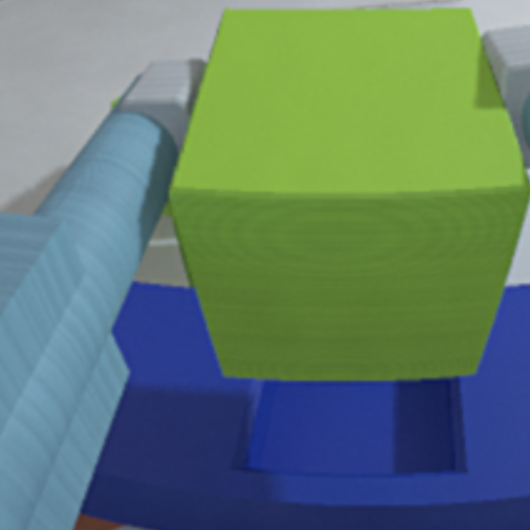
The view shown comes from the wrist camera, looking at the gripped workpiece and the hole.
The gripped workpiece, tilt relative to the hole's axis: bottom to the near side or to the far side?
far side
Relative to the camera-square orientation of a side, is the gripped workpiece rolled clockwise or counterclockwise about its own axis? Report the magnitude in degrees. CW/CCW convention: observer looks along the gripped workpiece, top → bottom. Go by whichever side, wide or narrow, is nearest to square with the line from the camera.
1° counterclockwise
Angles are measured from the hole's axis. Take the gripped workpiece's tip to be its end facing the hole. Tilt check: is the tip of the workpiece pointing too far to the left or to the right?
left
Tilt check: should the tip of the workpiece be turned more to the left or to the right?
right
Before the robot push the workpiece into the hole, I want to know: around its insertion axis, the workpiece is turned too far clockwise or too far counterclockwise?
Too far counterclockwise
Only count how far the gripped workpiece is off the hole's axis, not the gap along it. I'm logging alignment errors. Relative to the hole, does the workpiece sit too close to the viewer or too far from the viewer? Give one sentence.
It sits too close to the viewer.
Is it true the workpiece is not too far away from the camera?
Yes
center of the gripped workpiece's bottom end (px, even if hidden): (348, 286)
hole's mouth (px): (353, 393)
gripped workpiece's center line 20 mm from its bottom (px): (348, 218)
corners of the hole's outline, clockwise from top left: (273, 326), (446, 325), (456, 466), (241, 462)
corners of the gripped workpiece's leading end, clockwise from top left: (250, 206), (443, 205), (471, 373), (227, 375)
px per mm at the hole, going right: 4.8
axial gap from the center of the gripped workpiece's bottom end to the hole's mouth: 36 mm
